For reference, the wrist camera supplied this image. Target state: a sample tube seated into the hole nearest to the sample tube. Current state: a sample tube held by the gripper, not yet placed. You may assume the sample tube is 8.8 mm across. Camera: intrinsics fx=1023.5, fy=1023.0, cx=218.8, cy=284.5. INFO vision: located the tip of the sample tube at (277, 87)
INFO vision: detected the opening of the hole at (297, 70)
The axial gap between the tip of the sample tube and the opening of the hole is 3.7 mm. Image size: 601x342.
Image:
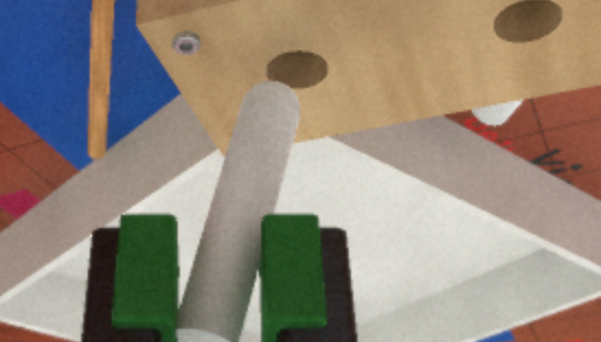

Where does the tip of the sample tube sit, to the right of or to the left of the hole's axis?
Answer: left

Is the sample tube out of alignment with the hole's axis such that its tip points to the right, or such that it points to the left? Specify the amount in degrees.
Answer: right, 15°
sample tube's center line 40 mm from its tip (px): (207, 330)
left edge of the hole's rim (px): (265, 72)
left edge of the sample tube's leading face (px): (264, 85)
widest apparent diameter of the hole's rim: 63 px
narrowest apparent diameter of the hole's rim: 38 px
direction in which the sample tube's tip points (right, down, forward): [0.25, -0.88, 0.41]
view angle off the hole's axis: 53°
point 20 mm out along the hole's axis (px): (301, 186)
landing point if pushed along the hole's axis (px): (276, 66)
